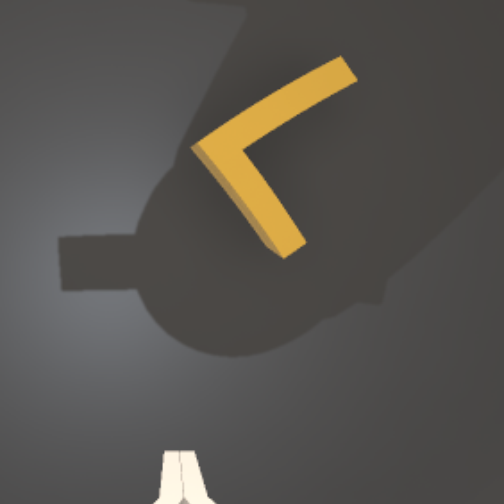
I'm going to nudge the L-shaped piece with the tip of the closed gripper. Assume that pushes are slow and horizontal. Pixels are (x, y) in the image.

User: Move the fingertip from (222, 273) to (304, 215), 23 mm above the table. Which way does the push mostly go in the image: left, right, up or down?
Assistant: right

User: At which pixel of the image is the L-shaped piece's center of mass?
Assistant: (266, 145)

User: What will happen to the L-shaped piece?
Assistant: It slides, and turns counterclockwise by about 30° (seen from above).
